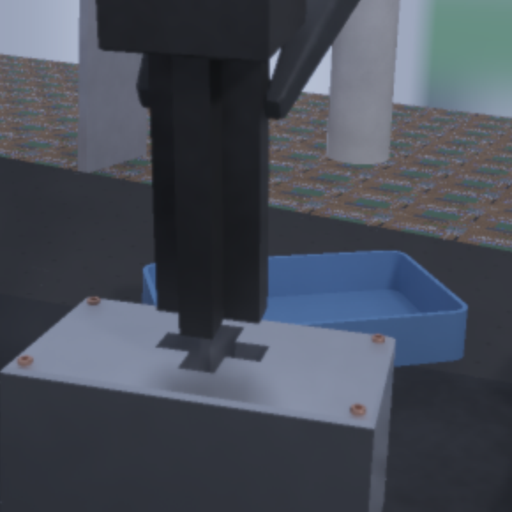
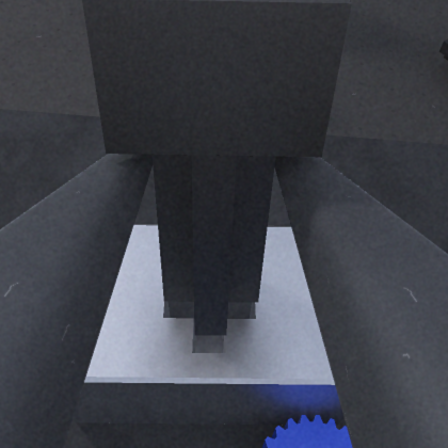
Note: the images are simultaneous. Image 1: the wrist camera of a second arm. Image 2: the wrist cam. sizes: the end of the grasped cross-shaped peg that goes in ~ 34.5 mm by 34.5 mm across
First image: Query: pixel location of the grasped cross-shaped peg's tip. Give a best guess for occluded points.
[212, 308]
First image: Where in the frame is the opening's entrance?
[212, 346]
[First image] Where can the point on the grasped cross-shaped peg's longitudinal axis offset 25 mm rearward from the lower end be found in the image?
[211, 239]
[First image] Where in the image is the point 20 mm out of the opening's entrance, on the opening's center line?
[214, 289]
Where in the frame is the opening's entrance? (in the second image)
[209, 301]
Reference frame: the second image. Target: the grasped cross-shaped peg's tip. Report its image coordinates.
[211, 287]
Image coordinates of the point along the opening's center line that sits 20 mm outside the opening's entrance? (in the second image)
[210, 279]
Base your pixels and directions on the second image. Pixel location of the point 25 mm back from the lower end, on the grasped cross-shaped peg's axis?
[212, 246]
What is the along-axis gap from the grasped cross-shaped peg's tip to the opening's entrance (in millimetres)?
13.1
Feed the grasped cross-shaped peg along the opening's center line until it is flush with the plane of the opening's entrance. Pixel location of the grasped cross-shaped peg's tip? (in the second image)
[211, 302]
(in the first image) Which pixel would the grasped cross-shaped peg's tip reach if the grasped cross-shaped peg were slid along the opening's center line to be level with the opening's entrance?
[211, 346]
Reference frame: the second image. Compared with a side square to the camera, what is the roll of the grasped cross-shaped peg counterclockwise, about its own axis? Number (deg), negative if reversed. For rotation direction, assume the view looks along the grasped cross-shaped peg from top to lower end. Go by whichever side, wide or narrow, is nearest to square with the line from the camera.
0.1
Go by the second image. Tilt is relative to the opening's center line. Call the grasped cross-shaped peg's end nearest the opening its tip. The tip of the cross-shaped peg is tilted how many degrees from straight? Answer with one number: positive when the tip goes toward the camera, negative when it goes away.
+8.4°
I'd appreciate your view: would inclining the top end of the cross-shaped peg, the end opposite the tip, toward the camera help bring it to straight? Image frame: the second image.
Yes
